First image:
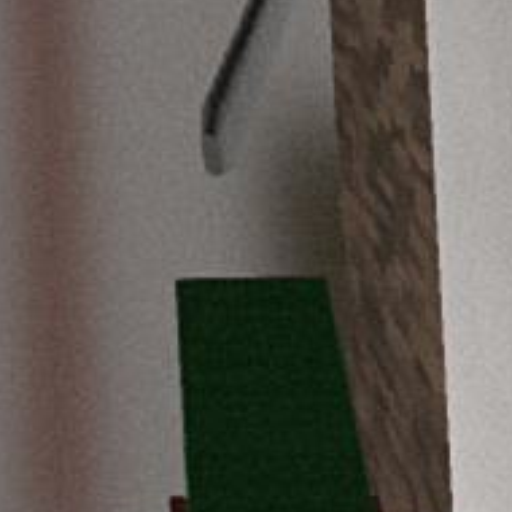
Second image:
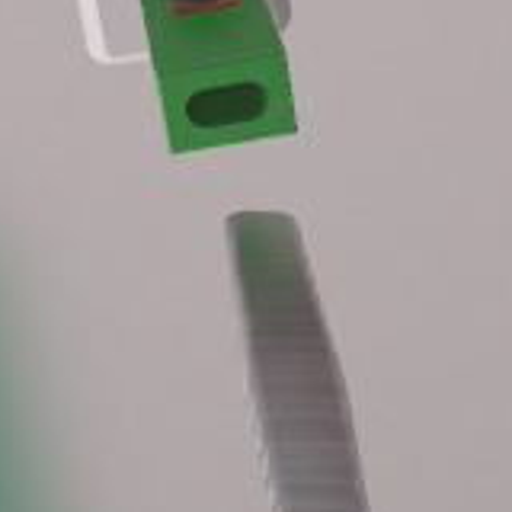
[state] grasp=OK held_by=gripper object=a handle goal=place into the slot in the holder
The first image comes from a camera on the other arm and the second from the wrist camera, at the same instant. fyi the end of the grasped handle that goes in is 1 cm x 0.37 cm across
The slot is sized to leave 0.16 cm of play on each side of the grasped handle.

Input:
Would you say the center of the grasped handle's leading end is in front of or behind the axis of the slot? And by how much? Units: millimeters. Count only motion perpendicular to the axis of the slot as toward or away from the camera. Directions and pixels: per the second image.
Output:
behind, 2 mm

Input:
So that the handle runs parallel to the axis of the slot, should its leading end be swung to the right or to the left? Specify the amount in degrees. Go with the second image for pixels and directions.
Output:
left, 1°

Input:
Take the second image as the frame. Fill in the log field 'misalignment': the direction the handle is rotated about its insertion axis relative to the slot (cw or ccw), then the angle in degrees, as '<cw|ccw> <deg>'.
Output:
cw 9

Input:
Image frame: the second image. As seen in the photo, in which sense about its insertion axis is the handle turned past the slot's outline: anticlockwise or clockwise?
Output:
clockwise

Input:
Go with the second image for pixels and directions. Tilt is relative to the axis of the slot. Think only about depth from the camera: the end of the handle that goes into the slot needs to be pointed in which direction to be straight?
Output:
Toward the camera
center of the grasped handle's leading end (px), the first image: (211, 155)
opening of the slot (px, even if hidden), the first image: (250, 351)
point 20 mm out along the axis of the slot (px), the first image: (232, 204)
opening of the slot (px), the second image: (227, 105)
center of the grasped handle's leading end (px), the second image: (258, 218)
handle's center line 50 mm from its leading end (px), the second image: (288, 359)
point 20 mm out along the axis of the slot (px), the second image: (247, 175)
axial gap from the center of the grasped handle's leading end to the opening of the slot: 28 mm
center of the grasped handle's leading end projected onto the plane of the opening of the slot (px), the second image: (229, 114)
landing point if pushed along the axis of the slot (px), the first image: (232, 351)

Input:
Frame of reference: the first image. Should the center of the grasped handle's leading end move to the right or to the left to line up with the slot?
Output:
right

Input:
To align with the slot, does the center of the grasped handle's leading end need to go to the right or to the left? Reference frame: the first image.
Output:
right
